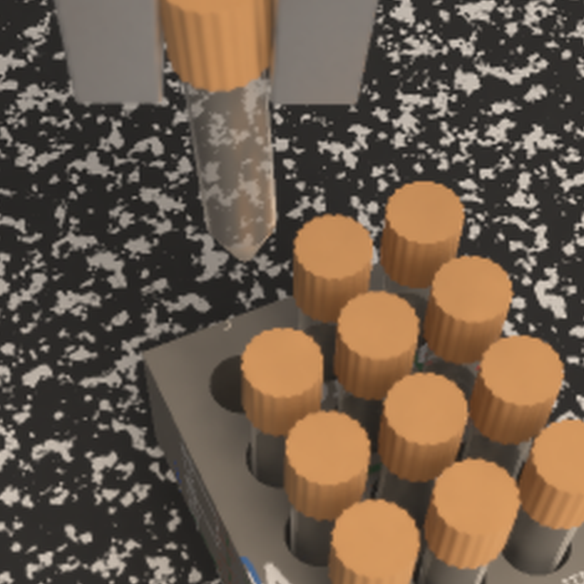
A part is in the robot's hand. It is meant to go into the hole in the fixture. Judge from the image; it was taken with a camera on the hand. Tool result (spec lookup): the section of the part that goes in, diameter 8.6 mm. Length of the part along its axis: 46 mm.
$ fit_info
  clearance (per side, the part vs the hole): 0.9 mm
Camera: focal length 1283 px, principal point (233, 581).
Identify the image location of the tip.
(245, 254)
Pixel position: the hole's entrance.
(243, 383)
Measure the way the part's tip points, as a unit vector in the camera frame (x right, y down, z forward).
[0.08, 0.33, 0.94]
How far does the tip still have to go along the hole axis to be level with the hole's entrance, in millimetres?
35.6 mm
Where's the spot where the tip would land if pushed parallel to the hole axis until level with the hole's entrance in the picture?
(249, 400)
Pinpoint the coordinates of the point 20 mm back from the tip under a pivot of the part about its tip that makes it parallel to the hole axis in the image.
(242, 142)
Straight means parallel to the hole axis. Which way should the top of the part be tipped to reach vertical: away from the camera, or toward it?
away
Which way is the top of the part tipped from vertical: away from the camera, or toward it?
toward
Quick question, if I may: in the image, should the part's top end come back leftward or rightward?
It should come back 3° rightward.
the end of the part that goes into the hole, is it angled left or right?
right
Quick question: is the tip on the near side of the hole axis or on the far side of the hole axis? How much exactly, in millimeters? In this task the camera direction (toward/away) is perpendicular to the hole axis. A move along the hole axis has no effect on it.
Near side, 3.0 mm
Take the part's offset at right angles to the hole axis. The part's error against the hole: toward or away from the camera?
Toward
